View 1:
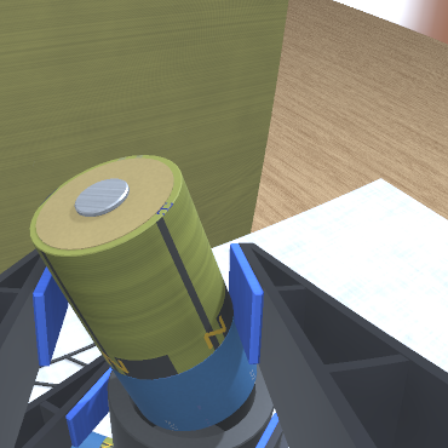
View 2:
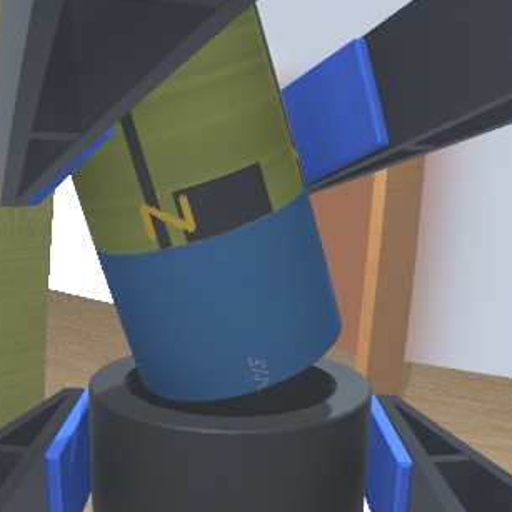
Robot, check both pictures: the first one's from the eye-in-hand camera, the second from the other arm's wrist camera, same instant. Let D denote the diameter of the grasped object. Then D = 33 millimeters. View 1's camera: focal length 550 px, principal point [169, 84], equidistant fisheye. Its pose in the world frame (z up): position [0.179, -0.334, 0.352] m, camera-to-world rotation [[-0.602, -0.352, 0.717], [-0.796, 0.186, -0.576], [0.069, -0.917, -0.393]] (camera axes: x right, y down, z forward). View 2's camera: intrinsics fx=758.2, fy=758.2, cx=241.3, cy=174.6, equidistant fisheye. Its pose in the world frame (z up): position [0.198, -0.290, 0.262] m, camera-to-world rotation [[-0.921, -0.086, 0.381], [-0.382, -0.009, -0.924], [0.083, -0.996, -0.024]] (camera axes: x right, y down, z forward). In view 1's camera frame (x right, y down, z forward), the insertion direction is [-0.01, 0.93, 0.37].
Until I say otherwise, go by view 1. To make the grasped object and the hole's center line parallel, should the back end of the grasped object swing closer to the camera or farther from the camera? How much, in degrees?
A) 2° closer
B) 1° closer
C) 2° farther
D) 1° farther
C
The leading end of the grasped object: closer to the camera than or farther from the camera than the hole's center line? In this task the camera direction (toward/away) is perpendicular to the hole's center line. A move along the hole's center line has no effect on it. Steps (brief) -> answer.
View 1: leading end at [195, 379], hole at [192, 386]
View 2: leading end at [241, 347], hole at [230, 380]
Let g be the gap along the axis, d the offset away from view 1's camera, and s the offset to the right in view 1
s ≈ 0.7 mm
In view 1 it looks 1.9 mm out along the axis: 0.6 g + 0.8 d = 1.9
In view 2 it looks 5.3 mm out along the axis: 0.95 g + 0.27 d + 0.13 s = 5.3
Solving: g = 6.1 mm, d = -2.2 mm
Answer: Closer
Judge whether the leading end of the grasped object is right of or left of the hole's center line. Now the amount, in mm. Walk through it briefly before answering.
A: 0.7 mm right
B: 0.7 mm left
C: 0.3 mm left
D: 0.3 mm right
Leading end at [195, 379], hole at [192, 386]
Gap along the axis ≈ 6.1 mm
Pushed straight in, it lands at [194, 392]
Its miss has a component of 2.7 px right
Scale that way ≈ 3.73 px/mm
Offset = 2.7 / 3.73 = 0.7 mm
Answer: A
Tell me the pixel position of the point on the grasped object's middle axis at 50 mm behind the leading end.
[123, 241]
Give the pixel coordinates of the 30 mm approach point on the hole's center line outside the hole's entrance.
[197, 311]
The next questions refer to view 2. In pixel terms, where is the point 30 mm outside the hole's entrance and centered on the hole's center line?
[234, 196]
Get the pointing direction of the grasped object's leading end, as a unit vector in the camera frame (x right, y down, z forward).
[0.27, 0.94, 0.20]
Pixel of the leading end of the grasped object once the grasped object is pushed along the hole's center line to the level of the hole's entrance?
[240, 383]
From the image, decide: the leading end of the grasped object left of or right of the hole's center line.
Right
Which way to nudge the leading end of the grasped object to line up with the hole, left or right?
Left
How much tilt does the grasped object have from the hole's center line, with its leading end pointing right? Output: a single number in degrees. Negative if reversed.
17
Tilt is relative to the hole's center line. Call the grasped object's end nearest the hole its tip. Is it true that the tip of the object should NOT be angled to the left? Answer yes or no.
no
